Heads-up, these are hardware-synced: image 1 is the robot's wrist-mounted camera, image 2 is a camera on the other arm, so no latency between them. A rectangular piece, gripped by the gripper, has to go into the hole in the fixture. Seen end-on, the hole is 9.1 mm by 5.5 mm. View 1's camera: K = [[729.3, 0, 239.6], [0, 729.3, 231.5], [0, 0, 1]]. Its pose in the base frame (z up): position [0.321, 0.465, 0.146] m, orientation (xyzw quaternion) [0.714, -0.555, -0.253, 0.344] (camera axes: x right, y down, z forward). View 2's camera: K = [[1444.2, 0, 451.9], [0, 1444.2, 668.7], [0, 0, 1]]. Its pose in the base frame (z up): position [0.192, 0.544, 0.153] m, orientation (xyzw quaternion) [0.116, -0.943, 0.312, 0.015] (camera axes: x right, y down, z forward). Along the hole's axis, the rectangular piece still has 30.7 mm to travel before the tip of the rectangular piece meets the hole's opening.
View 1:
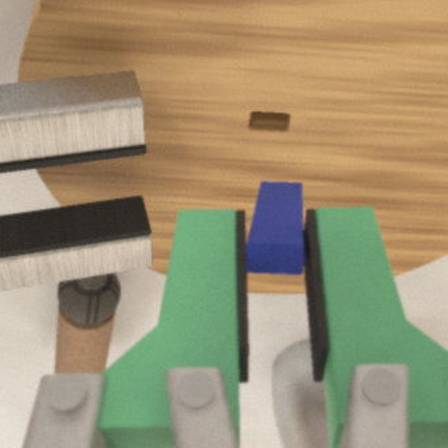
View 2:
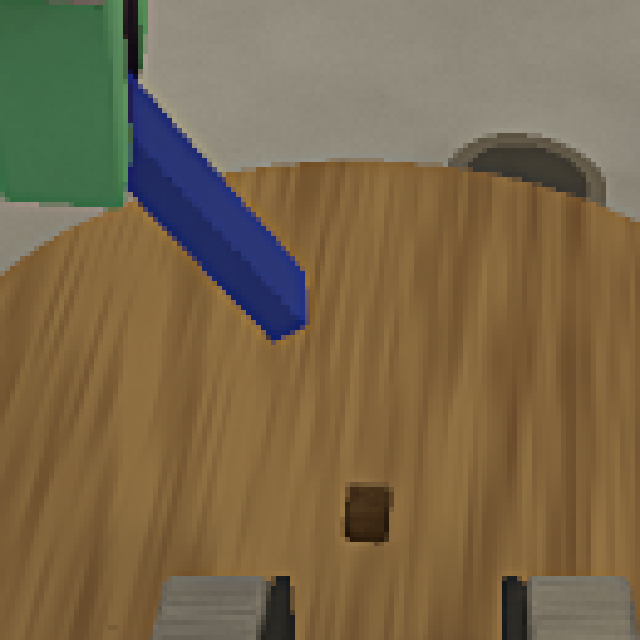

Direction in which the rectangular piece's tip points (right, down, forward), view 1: [0.08, -0.28, 0.96]
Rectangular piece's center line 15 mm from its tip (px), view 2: (200, 210)
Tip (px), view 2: (288, 306)
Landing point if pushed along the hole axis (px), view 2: (286, 506)
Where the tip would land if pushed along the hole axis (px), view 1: (273, 88)
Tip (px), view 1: (281, 193)
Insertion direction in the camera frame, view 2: [-0.10, 0.58, 0.81]
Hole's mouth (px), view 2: (367, 512)
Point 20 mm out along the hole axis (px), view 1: (273, 186)
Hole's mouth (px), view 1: (269, 122)
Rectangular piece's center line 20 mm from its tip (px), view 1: (278, 220)
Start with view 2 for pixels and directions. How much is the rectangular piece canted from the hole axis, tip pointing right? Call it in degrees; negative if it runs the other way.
34
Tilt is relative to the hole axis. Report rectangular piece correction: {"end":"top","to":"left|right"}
{"end":"top","to":"right"}
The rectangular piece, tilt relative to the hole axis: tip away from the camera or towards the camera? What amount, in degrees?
8° away
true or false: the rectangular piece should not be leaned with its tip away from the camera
true
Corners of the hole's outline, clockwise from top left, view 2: (347, 482), (392, 487), (386, 542), (340, 537)
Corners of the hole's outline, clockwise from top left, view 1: (250, 111), (290, 114), (287, 132), (248, 130)
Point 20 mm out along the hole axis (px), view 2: (376, 390)
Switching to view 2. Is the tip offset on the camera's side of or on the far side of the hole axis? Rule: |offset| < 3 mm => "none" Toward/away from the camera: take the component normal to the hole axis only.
none
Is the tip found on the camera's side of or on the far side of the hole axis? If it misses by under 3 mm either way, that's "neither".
neither
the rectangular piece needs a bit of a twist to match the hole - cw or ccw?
cw
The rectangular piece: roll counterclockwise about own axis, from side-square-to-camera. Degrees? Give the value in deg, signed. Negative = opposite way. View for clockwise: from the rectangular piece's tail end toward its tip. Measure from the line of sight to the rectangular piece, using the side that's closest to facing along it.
-29
